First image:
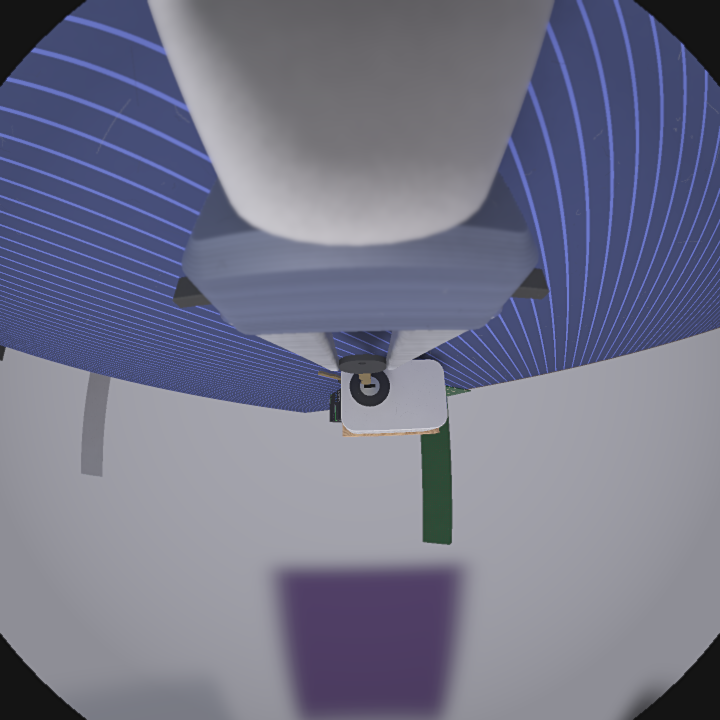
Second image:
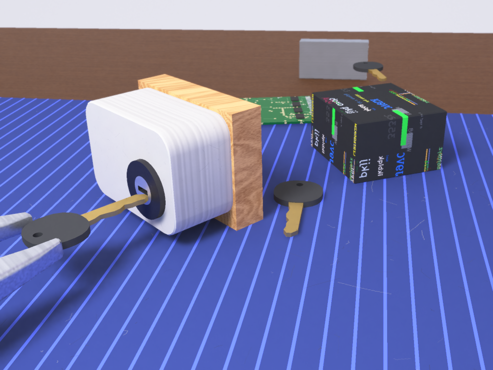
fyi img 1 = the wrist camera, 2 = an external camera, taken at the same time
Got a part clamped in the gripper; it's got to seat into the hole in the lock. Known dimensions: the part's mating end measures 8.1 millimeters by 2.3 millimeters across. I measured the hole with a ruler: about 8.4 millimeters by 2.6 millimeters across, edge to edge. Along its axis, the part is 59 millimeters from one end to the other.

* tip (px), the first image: (365, 382)
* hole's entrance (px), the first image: (369, 386)
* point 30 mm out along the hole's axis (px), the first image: (370, 375)
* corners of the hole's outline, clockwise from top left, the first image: (363, 384), (375, 384), (375, 387), (364, 387)
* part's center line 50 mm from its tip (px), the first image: (362, 362)
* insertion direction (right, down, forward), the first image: [0.02, 0.31, 0.95]
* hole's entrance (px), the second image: (142, 190)
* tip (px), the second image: (146, 197)
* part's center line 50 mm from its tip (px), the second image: (45, 235)
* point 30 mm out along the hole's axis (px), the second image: (84, 211)
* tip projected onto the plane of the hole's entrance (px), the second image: (146, 197)
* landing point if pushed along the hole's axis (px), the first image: (365, 382)

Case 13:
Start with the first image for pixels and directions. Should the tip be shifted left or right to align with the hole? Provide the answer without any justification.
right

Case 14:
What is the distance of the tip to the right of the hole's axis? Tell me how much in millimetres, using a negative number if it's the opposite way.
-3

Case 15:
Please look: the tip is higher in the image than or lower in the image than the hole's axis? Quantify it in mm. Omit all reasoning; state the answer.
higher, 2 mm

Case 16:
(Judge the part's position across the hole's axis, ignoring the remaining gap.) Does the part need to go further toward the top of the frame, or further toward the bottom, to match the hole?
Further toward the bottom

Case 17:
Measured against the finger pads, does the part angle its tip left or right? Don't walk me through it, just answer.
right
